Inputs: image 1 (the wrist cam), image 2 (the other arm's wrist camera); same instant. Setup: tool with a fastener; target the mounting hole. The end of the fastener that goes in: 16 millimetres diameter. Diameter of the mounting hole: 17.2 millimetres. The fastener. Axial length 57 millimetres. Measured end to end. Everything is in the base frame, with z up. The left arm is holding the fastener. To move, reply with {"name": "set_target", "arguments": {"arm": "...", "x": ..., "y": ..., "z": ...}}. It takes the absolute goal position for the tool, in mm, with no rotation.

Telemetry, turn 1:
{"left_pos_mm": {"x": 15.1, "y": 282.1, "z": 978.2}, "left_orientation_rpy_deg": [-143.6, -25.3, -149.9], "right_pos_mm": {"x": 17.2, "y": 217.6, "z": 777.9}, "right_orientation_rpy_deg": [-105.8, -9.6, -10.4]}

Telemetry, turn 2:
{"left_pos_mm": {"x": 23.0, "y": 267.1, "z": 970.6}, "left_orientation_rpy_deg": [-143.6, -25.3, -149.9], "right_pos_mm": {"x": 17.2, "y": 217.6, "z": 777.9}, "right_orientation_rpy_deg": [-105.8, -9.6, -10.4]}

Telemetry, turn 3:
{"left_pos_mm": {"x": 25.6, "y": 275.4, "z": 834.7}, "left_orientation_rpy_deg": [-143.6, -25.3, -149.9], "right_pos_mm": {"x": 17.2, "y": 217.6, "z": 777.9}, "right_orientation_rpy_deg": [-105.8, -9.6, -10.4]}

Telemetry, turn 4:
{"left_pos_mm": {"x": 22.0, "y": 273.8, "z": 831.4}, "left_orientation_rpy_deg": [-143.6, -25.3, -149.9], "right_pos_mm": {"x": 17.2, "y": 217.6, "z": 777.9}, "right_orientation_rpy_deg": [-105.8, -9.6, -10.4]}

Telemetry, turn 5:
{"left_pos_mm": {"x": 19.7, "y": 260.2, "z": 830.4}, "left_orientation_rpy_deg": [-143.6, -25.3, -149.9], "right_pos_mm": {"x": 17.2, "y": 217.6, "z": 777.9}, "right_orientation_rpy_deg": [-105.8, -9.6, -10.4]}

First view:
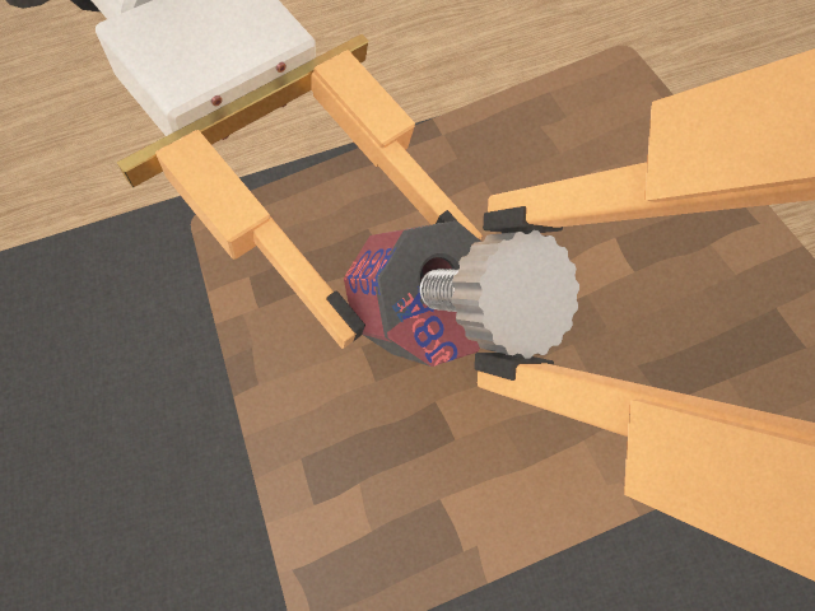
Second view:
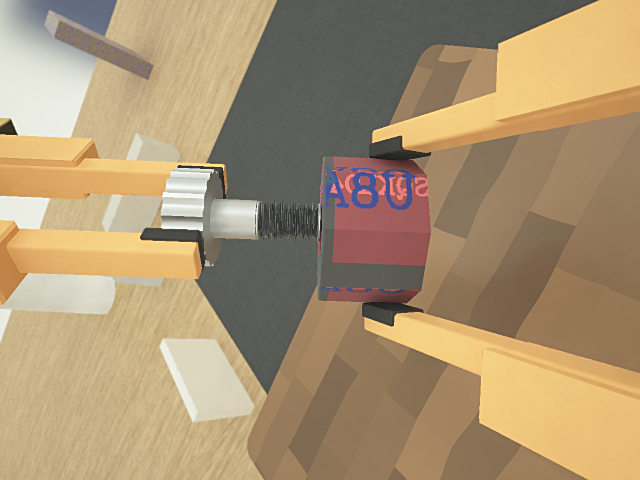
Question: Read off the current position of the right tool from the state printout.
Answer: {"x": 17.2, "y": 217.6, "z": 777.9}
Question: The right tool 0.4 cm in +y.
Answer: {"name": "set_target", "arguments": {"arm": "right", "x": 17.2, "y": 221.6, "z": 777.9}}
